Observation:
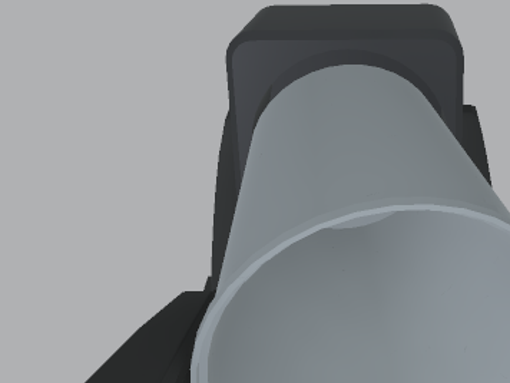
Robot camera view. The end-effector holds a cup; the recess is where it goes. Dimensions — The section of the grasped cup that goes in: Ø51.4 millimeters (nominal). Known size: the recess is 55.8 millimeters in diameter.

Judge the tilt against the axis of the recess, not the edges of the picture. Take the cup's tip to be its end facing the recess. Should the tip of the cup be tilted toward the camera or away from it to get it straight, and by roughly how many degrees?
Away from the camera, 5.5°
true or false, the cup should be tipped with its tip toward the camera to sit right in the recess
false
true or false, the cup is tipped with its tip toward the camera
true
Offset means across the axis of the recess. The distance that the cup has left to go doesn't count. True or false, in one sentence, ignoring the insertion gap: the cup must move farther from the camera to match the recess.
True, it must move farther from the camera.
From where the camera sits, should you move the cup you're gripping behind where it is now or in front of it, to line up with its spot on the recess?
Behind
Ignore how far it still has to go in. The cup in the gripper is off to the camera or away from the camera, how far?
To the camera, 1 mm.
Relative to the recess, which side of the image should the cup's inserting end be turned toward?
Right
